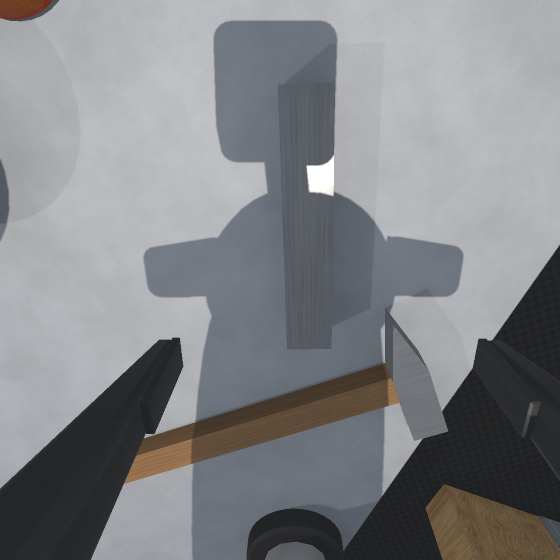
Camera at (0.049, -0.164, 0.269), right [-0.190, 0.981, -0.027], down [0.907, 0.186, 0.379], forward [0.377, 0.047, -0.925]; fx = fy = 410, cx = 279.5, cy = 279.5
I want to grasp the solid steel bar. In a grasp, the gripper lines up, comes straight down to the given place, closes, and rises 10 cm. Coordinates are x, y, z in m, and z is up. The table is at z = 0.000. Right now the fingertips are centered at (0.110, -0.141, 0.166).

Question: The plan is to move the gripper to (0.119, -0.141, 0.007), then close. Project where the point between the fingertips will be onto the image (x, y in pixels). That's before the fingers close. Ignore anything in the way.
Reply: (304, 233)

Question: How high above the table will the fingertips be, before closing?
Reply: 0.007 m

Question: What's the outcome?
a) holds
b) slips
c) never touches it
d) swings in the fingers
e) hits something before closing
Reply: a

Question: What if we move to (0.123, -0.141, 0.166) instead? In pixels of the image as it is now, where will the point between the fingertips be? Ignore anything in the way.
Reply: (316, 388)

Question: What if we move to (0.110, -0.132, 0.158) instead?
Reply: (353, 343)
